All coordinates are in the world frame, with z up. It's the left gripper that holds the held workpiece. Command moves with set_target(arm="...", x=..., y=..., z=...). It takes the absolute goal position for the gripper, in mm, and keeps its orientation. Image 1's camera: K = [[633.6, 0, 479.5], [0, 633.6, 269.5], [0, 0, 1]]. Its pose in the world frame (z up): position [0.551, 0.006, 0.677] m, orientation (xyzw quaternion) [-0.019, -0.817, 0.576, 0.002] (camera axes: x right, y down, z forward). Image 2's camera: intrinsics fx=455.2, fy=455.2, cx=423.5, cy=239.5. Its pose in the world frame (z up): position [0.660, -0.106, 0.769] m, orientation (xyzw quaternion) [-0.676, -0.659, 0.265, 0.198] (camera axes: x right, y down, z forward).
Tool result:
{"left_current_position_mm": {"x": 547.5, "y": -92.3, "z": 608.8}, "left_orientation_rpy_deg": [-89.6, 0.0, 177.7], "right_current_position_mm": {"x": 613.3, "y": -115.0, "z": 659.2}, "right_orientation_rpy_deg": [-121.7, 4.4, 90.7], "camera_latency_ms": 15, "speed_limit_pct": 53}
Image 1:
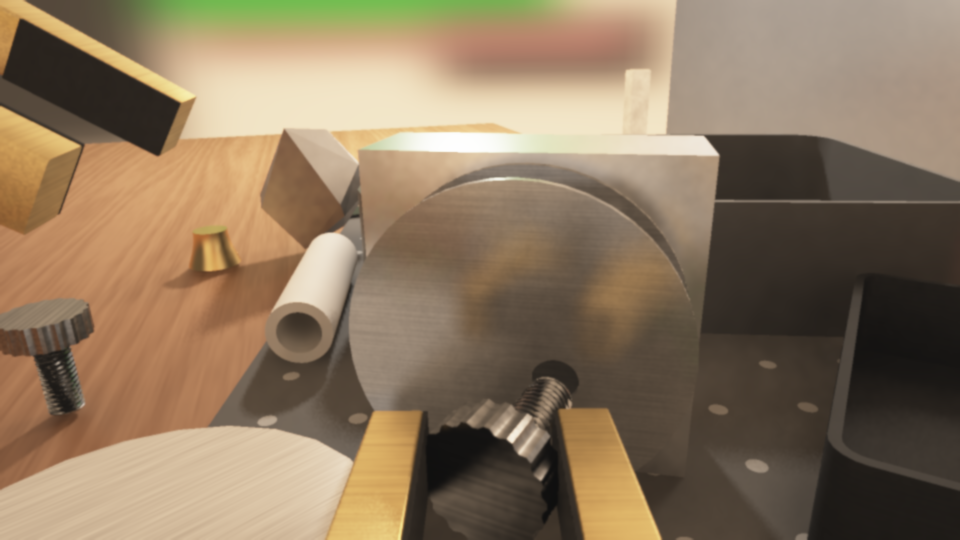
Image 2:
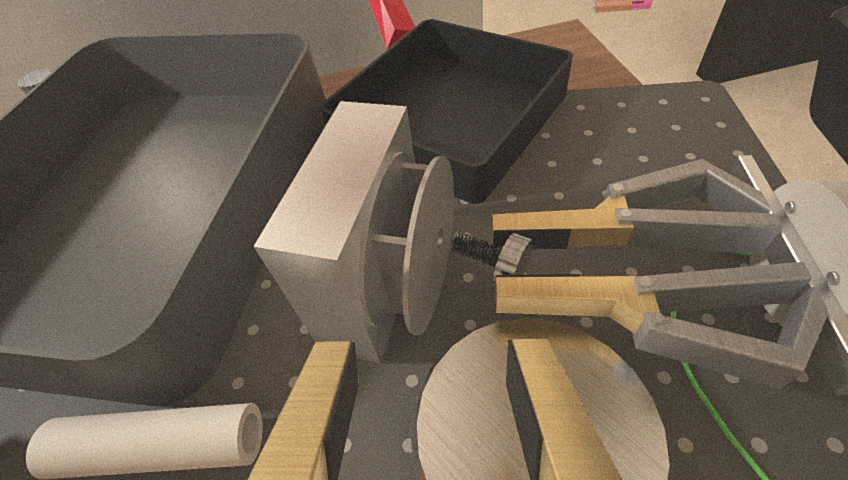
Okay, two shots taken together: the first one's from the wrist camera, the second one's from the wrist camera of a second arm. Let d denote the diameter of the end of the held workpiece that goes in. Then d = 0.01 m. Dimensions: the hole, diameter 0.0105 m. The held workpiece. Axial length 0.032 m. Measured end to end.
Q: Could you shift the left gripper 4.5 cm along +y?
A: set_target(arm="left", x=547.5, y=-47.3, z=608.8)

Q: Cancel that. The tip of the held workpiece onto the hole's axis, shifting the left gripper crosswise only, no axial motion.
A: set_target(arm="left", x=547.4, y=-92.3, z=608.6)
